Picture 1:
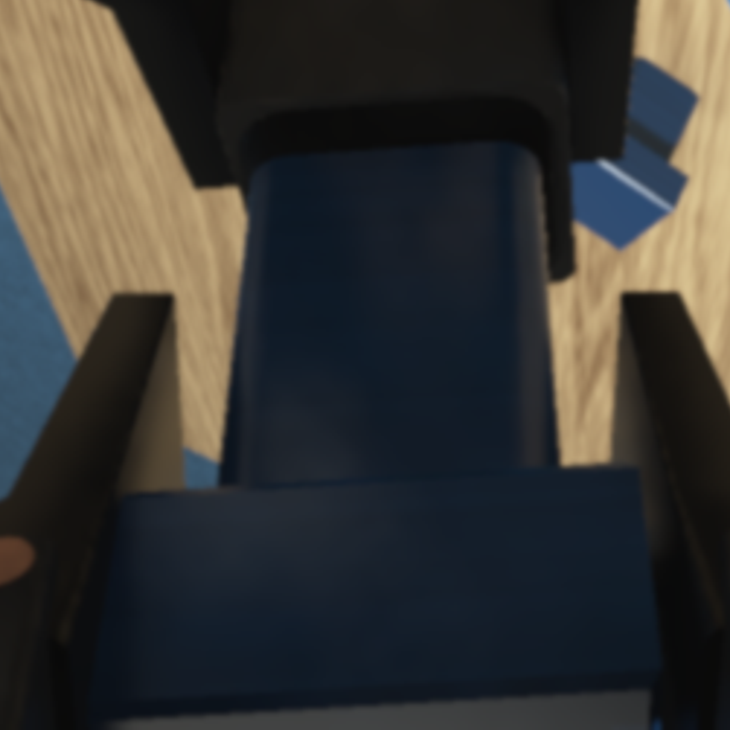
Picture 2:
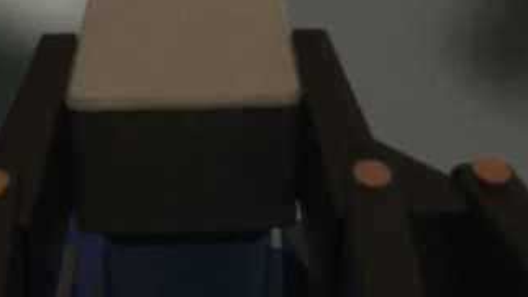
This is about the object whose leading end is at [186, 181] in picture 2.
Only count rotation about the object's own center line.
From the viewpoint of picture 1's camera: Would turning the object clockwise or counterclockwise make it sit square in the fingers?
clockwise
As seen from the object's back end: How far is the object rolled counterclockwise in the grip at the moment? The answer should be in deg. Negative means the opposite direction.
7
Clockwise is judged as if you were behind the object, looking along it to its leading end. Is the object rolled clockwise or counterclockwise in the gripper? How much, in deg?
7° counterclockwise
